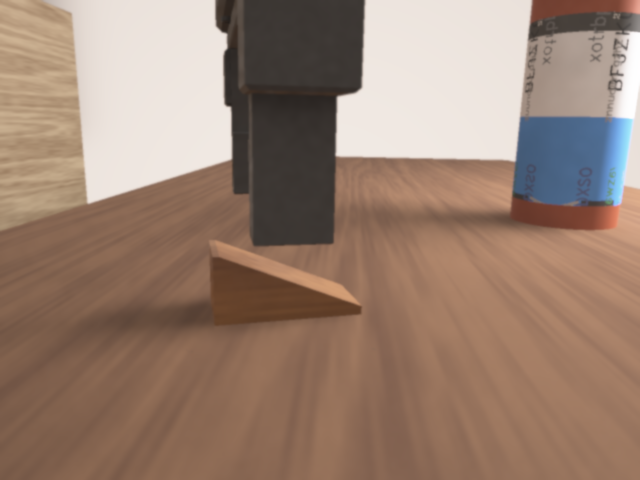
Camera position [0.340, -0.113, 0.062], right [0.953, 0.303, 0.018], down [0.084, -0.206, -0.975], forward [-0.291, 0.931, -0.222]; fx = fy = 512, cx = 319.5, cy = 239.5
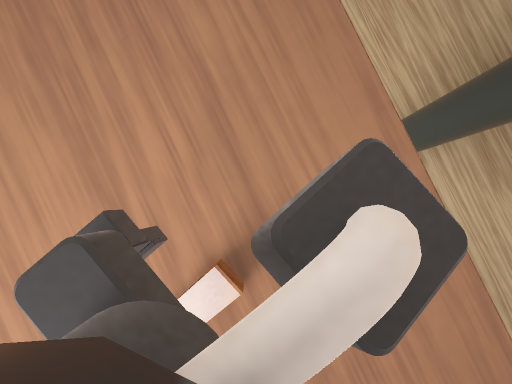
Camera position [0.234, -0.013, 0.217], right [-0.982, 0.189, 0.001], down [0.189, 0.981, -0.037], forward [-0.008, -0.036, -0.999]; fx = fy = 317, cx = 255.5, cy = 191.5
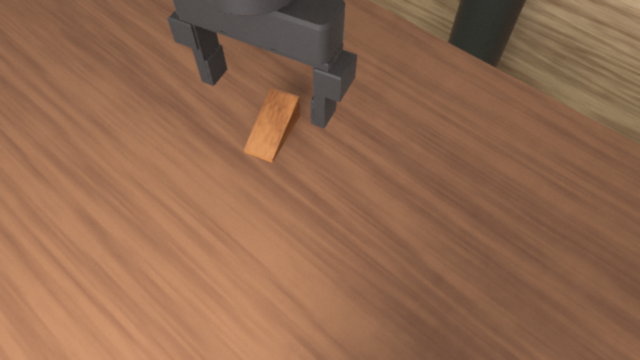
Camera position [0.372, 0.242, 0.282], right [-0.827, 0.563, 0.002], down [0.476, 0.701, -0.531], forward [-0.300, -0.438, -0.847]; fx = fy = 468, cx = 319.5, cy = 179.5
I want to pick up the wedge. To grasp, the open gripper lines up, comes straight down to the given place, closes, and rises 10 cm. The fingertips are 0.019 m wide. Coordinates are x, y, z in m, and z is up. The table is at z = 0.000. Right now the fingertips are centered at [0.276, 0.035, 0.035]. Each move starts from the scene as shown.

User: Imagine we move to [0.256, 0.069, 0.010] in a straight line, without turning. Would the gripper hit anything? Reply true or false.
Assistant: true

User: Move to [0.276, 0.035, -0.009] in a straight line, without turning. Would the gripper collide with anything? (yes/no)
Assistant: yes

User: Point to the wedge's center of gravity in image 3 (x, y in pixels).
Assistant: [275, 121]
